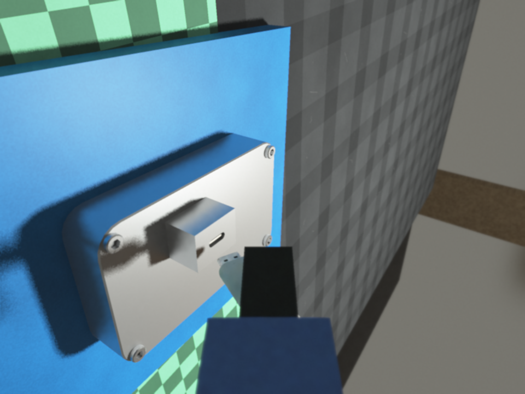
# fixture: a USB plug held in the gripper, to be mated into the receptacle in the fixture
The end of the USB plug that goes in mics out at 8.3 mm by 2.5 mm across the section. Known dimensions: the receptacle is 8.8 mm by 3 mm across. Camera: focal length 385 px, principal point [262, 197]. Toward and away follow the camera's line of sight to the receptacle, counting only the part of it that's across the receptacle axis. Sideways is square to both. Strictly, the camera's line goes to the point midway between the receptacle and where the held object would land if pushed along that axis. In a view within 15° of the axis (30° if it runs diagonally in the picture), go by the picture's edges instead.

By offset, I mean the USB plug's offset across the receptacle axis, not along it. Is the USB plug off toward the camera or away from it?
toward
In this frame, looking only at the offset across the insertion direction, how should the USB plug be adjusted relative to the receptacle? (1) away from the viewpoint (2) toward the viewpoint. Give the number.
1
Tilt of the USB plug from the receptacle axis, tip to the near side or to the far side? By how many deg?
Far side, 27 deg
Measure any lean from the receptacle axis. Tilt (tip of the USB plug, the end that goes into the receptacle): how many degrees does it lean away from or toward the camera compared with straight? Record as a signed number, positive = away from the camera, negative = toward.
27°
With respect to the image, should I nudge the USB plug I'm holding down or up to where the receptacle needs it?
up
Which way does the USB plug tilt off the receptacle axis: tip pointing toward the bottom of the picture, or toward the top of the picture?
Up
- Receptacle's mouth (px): [217, 239]
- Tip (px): [228, 257]
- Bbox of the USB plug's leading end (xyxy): [216, 251, 238, 263]
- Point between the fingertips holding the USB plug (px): [268, 296]
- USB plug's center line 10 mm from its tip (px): [238, 271]
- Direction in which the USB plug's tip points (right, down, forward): [-0.43, -0.34, 0.84]
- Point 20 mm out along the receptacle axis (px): [261, 259]
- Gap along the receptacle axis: 8 mm
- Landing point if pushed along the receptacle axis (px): [210, 248]
